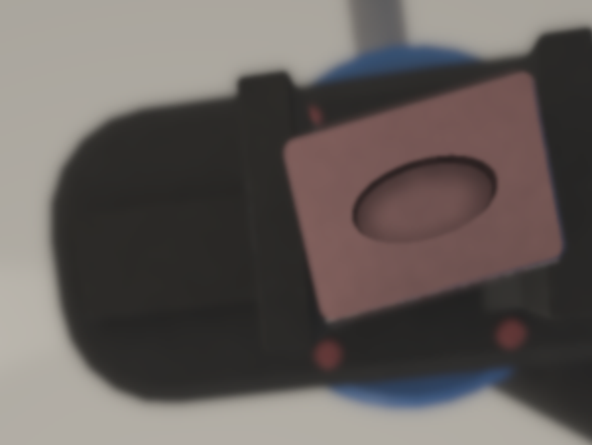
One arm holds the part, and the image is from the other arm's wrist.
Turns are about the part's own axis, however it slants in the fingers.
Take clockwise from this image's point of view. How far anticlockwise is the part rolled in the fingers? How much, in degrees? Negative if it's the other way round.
8
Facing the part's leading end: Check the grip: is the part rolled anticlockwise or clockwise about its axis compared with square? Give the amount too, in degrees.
8 degrees anticlockwise
